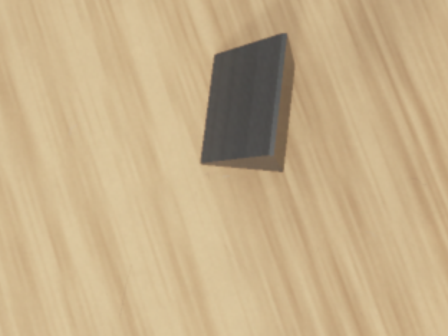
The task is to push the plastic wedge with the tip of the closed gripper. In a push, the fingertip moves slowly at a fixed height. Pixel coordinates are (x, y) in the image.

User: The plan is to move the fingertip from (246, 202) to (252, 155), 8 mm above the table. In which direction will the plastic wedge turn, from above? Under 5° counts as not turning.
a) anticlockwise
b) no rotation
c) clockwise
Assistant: b
